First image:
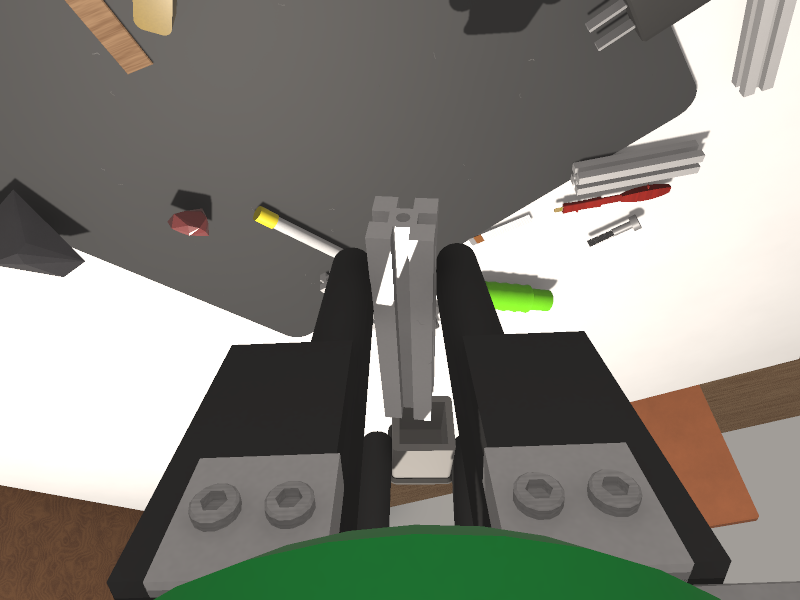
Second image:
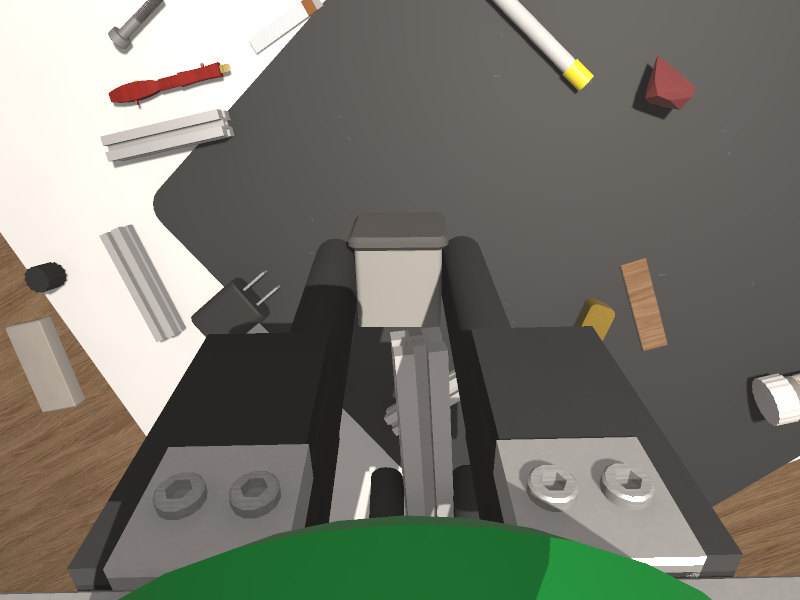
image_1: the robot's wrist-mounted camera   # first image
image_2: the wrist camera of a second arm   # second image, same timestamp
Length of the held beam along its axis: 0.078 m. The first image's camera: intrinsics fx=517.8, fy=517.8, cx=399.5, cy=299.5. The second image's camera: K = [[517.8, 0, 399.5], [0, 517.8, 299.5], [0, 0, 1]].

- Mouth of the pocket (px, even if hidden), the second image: (400, 308)
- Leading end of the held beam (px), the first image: (410, 399)
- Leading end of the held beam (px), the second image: (417, 340)

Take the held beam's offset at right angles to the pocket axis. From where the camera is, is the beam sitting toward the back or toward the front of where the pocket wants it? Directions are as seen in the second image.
back

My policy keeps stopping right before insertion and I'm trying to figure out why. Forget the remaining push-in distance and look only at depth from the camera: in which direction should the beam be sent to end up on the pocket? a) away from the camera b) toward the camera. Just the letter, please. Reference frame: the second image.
b
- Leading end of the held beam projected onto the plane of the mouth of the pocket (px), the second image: (417, 305)
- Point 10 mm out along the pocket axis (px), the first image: (424, 407)
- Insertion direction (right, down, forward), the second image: [-0.02, -0.91, -0.42]

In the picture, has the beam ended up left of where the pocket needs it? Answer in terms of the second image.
No

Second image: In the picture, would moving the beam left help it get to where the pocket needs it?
Yes

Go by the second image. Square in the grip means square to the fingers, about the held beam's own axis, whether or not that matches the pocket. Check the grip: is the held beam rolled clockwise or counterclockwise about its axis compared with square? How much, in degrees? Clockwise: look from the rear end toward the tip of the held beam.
Clockwise, 8 degrees
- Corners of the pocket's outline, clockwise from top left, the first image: (399, 401), (444, 401), (448, 443), (399, 443)
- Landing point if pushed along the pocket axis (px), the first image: (409, 416)

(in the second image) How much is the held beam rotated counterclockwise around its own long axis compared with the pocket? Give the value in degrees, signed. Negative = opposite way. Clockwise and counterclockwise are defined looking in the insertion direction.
-7
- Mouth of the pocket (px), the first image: (423, 422)

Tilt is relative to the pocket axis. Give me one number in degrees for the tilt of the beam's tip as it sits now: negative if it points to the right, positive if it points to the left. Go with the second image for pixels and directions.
+3°

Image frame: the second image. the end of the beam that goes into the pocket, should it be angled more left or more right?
right
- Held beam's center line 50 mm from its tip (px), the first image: (406, 299)
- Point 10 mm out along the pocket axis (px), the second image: (400, 340)

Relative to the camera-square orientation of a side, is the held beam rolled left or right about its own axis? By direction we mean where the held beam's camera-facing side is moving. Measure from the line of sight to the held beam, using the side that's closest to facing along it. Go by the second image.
Right
